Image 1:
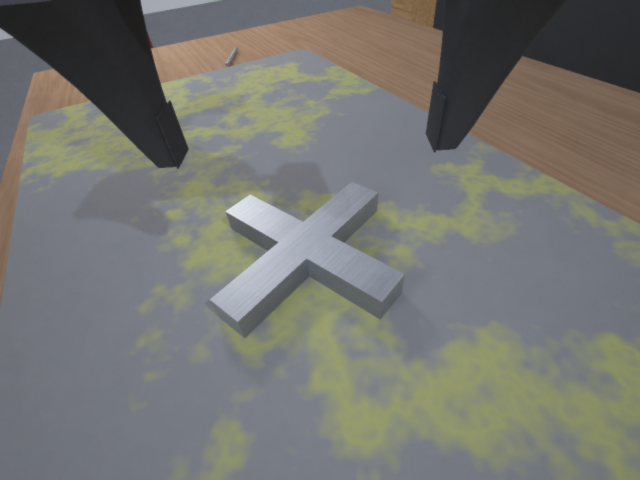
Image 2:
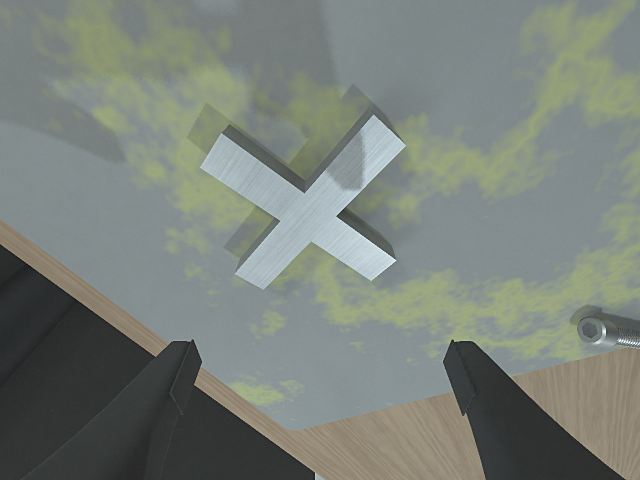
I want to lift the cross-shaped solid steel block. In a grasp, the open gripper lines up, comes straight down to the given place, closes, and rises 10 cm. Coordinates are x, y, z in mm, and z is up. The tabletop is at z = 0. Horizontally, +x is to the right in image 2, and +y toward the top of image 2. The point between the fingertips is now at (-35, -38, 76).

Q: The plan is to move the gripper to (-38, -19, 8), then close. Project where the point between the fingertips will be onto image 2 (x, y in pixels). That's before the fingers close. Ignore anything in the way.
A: (315, 211)

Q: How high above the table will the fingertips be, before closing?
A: 8 mm

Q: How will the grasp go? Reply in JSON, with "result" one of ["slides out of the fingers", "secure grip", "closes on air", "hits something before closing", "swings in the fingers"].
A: {"result": "secure grip"}

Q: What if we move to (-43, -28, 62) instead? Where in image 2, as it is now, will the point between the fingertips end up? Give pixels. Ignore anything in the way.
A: (298, 302)

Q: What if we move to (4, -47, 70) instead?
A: (421, 350)
